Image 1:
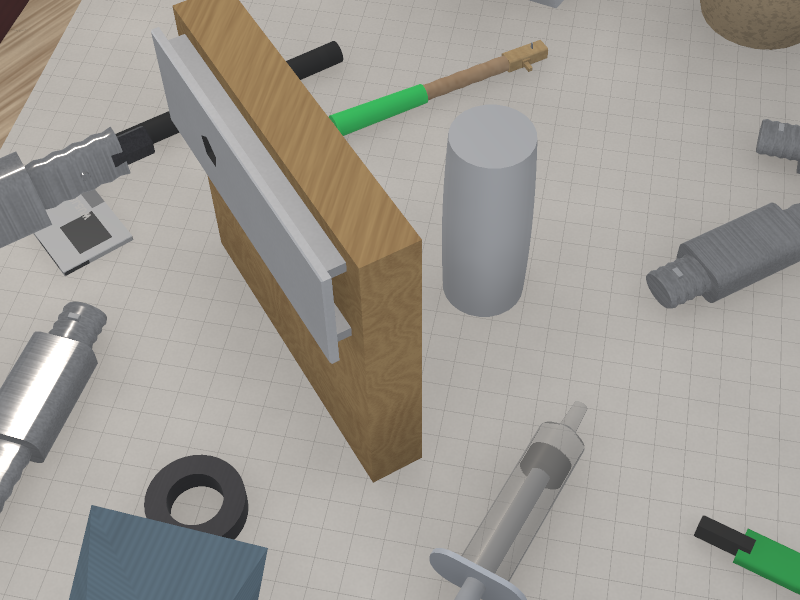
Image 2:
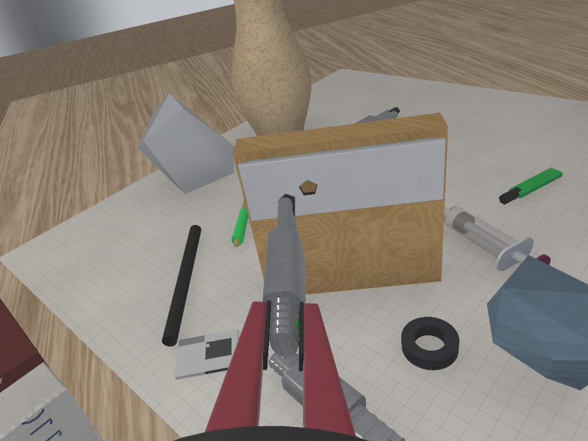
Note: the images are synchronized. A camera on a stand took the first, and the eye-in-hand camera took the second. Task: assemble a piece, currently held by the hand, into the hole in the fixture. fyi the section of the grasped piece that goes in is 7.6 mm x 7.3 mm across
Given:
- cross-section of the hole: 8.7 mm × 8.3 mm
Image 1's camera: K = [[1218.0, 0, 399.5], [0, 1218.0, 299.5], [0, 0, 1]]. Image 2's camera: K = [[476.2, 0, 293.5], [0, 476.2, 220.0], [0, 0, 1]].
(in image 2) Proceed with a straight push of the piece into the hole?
No. Swing the piece's rear end 3.1° toward the viewer, pivoting on its tip. Roll it 4.3° clockwise, as seen from its rear end. Shift the piece 9.6 mm to the right and 0.9 mm away from the viewer. Then guide it straight in.
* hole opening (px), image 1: (209, 150)
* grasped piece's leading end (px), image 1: (148, 137)
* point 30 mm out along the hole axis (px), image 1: (95, 196)
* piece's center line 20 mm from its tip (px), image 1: (73, 171)
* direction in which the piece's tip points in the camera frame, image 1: [0.86, -0.44, 0.24]
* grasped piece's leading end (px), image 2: (287, 200)
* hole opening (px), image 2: (308, 188)
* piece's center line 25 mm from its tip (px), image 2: (286, 236)
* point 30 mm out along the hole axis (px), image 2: (309, 226)
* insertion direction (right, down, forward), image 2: [0.01, -0.58, 0.81]
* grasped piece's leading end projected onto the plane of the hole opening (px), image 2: (287, 186)
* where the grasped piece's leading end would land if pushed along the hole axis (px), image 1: (192, 120)

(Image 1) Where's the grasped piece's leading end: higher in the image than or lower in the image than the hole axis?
higher

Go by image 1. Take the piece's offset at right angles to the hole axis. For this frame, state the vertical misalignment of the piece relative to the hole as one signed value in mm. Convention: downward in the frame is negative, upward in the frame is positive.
+8.3 mm

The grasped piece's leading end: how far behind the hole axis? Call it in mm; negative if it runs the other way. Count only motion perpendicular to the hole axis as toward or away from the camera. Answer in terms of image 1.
4.9
